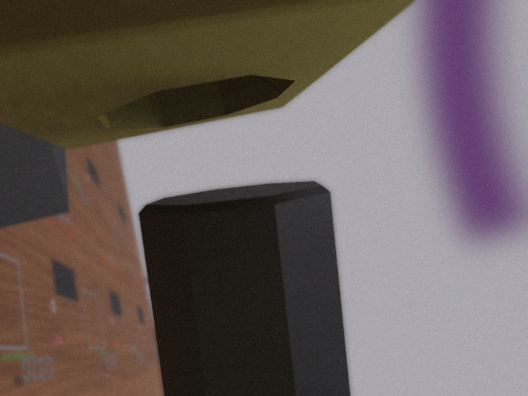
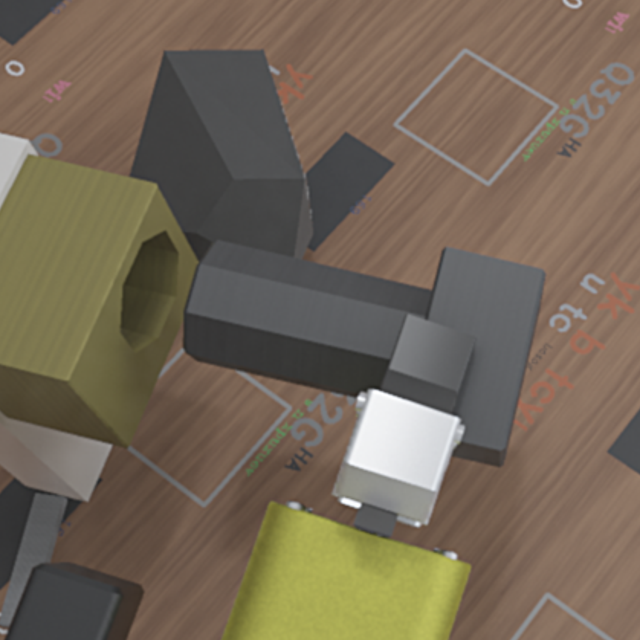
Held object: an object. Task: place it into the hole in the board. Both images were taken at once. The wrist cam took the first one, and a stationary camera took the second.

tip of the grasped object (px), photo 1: (236, 191)
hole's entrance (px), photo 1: (198, 106)
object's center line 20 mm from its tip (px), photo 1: (249, 299)
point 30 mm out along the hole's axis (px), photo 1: (237, 270)
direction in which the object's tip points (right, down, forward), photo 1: [-0.11, -0.99, -0.09]
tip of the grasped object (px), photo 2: (202, 300)
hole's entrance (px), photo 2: (150, 291)
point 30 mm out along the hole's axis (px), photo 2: (253, 316)
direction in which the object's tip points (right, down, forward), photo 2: [-0.97, -0.23, -0.02]
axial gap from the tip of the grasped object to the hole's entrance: 16 mm
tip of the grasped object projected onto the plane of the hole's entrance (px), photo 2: (147, 286)
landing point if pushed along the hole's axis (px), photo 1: (215, 102)
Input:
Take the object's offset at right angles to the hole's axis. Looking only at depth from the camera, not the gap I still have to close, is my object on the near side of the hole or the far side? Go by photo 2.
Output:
It's on the near side.
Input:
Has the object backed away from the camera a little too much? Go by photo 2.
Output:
No
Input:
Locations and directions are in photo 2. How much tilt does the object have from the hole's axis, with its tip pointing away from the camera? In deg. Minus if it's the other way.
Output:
-7
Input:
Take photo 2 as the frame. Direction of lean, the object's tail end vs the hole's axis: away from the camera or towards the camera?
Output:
away
